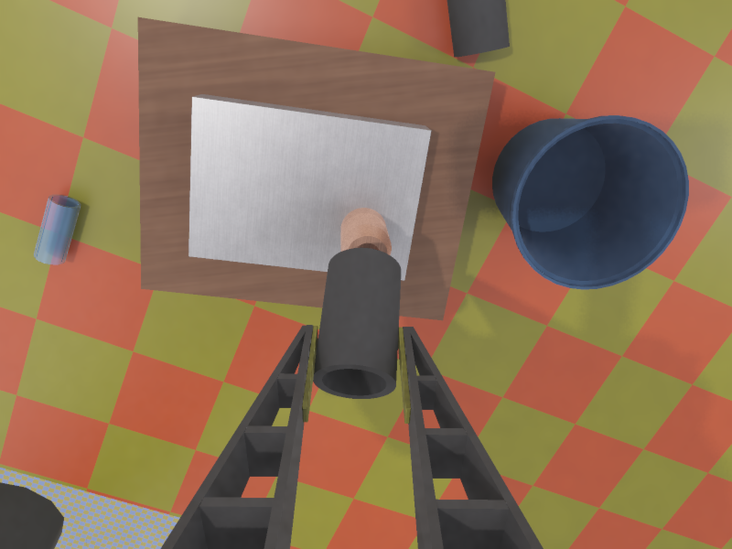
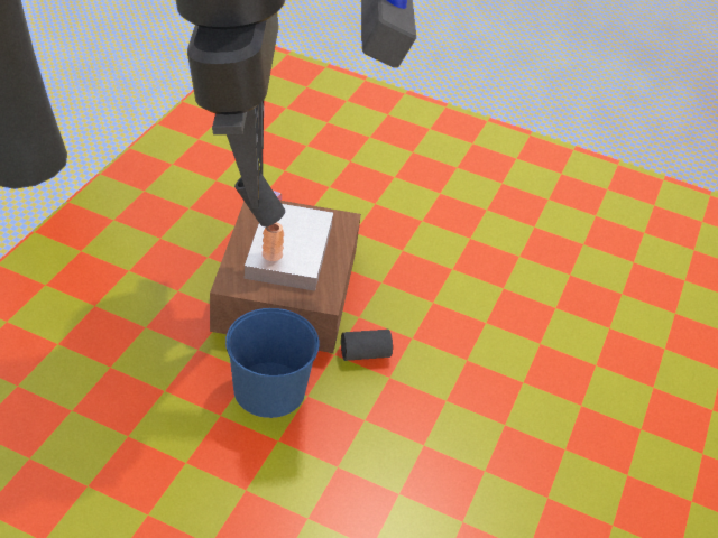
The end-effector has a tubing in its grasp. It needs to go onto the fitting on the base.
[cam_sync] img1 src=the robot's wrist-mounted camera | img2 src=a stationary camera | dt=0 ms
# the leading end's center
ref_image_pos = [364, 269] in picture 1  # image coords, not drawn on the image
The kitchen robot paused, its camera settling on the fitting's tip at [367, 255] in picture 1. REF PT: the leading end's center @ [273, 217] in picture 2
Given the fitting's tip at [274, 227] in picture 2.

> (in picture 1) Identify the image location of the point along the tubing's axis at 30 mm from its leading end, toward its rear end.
[355, 370]
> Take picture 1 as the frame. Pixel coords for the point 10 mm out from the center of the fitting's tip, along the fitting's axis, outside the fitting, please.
[369, 268]
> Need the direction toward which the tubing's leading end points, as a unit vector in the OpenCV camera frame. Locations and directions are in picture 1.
[0.07, -0.82, 0.57]
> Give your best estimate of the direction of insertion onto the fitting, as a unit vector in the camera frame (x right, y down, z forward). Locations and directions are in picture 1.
[-0.05, -0.37, 0.93]
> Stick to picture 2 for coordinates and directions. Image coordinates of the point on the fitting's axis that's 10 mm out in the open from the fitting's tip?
[274, 216]
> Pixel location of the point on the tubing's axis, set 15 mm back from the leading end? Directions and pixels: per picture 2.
[261, 200]
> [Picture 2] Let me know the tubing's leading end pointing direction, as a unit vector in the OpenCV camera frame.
[0.46, 0.72, 0.52]
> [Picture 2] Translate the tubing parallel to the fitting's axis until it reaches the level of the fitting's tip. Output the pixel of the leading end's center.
[272, 226]
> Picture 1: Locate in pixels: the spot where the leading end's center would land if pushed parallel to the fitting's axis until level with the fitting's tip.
[363, 259]
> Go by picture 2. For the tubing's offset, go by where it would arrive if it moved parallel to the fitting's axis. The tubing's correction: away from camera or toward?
Toward the camera.
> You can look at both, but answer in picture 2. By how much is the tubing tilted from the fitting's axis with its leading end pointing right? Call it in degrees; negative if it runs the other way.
33
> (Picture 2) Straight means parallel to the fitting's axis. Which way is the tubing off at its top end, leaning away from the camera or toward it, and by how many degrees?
Away from the camera, 9°
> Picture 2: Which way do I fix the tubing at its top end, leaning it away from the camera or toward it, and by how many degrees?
Toward the camera, 9°
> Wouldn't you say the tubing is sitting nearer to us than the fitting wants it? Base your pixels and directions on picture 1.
No
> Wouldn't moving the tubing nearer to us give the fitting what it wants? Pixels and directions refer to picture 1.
Yes
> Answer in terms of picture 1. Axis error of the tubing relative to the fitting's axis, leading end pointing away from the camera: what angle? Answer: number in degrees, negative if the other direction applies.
-33
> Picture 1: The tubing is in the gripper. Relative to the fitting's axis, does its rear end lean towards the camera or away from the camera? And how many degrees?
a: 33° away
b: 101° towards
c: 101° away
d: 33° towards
a
